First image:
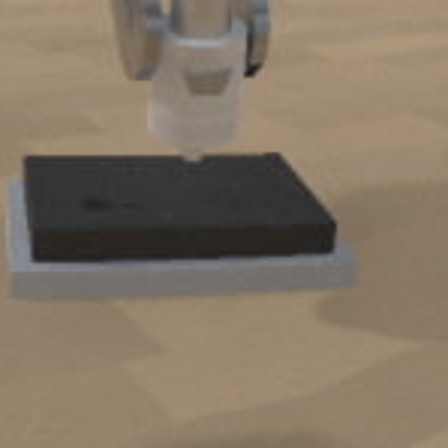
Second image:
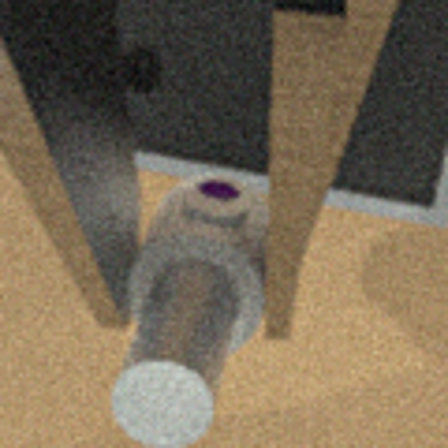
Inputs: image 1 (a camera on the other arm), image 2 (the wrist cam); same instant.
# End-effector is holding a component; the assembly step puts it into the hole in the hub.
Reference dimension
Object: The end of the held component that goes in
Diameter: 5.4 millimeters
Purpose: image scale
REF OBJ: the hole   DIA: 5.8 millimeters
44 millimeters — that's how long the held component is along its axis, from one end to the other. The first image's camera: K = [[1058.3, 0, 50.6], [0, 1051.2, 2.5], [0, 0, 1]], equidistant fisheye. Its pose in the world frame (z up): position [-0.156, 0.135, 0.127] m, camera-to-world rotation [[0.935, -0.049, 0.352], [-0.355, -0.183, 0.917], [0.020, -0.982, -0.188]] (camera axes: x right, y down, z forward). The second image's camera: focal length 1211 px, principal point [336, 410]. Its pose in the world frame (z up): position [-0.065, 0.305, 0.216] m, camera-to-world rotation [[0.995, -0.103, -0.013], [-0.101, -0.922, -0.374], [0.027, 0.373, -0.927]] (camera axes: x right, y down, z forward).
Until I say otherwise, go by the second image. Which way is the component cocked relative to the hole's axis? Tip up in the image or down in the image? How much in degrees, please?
Up, 10°

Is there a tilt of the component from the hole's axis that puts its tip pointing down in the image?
No

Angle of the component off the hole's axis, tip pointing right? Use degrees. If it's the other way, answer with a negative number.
+4

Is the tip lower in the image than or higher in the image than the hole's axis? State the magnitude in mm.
Lower, 15.5 mm

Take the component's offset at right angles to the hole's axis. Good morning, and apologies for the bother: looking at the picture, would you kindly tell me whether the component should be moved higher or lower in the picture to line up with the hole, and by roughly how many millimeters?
Higher, by 15.5 mm
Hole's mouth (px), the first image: [97, 204]
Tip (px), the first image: [191, 156]
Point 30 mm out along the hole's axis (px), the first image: [103, 35]
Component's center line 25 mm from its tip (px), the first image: [200, 11]
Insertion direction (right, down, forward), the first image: [-0.02, 0.98, 0.19]
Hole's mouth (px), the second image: [141, 70]
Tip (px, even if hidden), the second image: [221, 215]
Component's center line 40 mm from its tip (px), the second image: [168, 385]
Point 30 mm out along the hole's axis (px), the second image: [105, 103]
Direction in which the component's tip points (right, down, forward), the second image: [0.04, -0.53, 0.85]
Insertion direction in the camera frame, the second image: [-0.03, -0.37, 0.93]
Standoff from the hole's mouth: 13.2 mm
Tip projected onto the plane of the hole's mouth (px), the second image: [227, 192]
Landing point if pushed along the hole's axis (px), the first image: [186, 232]
